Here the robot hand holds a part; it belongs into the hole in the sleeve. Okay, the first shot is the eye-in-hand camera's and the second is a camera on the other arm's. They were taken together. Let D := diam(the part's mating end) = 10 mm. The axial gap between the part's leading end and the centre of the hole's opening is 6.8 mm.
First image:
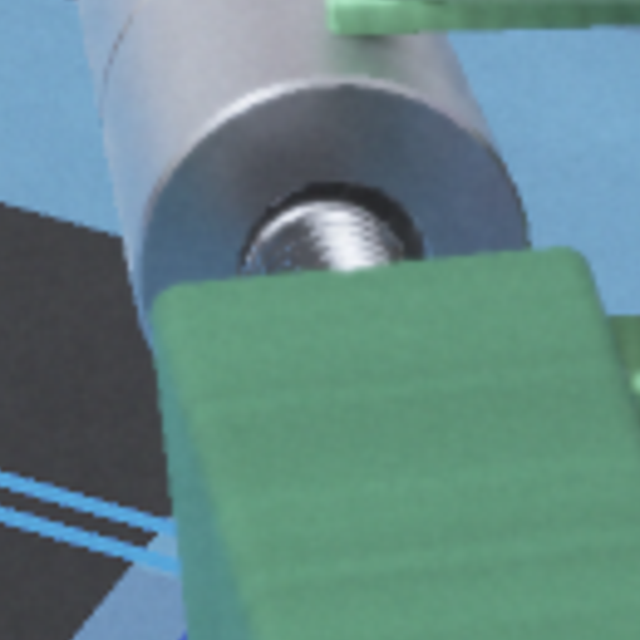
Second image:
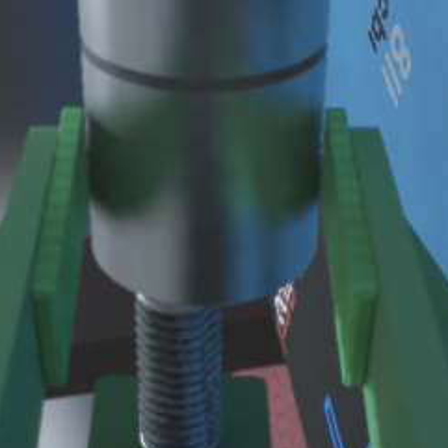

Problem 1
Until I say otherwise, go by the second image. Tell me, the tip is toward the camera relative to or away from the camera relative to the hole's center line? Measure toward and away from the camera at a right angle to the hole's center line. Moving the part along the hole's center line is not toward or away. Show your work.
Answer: The second image: tip at (177, 283), hole at (204, 240)
The first image: tip at (324, 279), hole at (335, 275)
Let g be the gap along the axis, d the offset away from the second image's camera, and s the offset to the right in the second image
s ≈ -3.0 mm
In the second image it looks 4.9 mm out along the axis: 0.83 g - 0.56 d - 0.01 s = 4.9
In the first image it looks -0.7 mm across the axis (right is positive): -0.97 d - 0.24 s = -0.7
Solving: g = 6.9 mm, d = 1.5 mm
Answer: away

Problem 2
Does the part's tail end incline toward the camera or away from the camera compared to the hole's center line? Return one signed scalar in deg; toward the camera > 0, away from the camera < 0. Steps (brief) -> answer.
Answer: Tip at (177, 283)
20 mm back along its center line: (179, 418)
If it were straight, that would be at (179, 418)
The difference has a component of 0.2 px toward the camera
At about 5.8 px/mm, that's 0.2 / 5.8 = 0.0 mm
Its tail end leans asin(0.0 / 20) = 0° that way
Answer: 0
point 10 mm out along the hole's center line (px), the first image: (359, 348)
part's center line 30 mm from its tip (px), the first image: (405, 532)
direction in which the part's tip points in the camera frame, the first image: [-0.20, -0.62, 0.75]
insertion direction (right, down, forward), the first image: [-0.20, -0.62, 0.75]
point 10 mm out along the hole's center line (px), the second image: (204, 313)
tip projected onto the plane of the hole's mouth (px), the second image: (177, 233)
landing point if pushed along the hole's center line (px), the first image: (309, 230)

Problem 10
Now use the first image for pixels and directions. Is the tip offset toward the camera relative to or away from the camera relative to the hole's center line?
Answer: toward

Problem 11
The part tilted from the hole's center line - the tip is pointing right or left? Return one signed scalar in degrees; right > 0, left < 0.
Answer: 0
